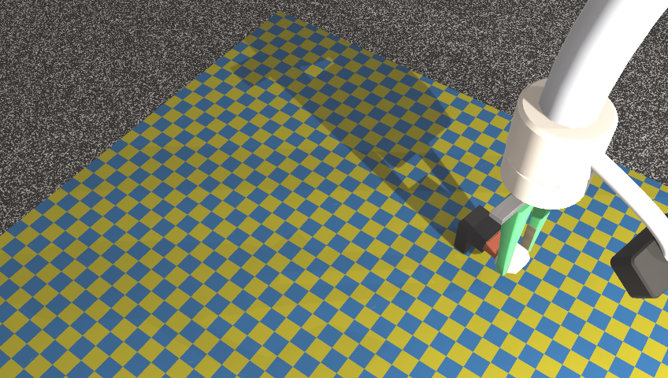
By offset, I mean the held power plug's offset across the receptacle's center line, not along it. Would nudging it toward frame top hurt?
No

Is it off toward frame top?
No
